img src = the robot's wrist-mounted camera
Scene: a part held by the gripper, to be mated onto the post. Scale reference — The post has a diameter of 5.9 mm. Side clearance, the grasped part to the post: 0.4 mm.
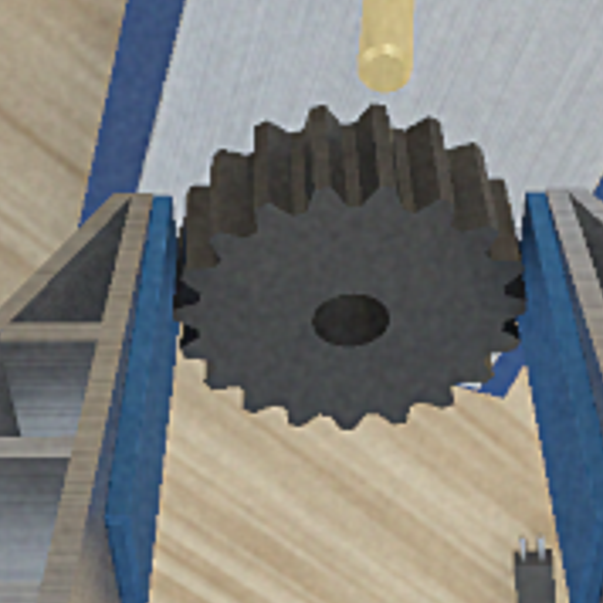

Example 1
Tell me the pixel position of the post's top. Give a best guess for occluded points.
(384, 72)
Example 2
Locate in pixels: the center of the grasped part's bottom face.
(344, 237)
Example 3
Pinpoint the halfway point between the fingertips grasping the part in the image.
(347, 243)
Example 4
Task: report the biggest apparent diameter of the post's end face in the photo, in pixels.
41
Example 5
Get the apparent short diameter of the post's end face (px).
35
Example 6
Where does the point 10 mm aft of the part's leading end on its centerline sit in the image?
(350, 317)
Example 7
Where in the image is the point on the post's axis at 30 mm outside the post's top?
(373, 252)
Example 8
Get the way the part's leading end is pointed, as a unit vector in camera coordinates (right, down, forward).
[-0.01, -0.72, 0.69]
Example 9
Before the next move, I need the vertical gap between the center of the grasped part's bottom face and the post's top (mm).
27.0
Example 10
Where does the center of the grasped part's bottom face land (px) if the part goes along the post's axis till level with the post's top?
(358, 79)
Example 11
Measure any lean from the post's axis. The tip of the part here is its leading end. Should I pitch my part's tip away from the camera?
Yes.
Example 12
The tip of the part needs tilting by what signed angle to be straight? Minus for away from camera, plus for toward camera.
-4°
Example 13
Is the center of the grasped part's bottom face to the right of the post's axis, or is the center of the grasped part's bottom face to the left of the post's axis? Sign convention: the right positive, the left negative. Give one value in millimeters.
-2.7
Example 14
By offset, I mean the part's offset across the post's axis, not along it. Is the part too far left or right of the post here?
left
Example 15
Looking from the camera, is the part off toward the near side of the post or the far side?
Far side
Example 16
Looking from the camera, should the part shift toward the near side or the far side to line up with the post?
Near side
